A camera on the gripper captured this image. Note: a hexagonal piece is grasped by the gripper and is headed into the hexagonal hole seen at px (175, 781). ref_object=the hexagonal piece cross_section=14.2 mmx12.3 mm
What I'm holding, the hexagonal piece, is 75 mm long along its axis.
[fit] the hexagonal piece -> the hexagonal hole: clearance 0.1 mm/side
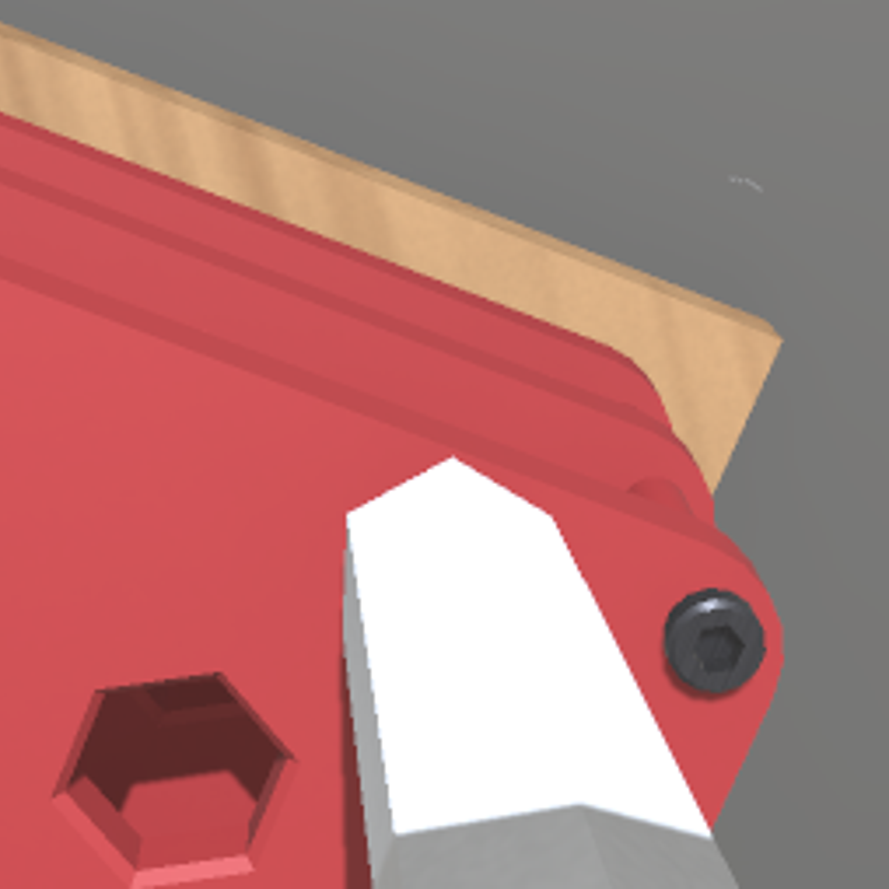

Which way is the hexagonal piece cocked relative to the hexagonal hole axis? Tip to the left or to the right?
left

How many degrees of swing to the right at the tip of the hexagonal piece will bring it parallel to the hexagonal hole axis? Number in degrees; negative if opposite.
+2

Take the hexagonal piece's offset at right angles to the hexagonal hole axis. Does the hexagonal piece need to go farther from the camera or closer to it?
Farther from the camera, by 17 mm.

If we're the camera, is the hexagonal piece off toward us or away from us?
toward us

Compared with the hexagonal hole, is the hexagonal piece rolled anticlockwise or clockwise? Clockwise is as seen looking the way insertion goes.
anticlockwise

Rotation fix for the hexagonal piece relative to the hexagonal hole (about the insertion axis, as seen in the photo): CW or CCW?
CW

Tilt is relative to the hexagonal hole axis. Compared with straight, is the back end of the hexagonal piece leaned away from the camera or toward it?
Toward the camera

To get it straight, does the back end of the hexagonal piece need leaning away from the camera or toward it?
Away from the camera
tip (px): [446, 571]
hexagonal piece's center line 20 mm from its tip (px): [492, 726]
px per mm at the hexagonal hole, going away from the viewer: 14.4
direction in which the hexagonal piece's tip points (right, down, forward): [-0.07, -0.07, 1.00]
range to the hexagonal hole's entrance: 11.9 cm
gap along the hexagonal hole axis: 5 mm
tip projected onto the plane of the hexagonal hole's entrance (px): [440, 533]
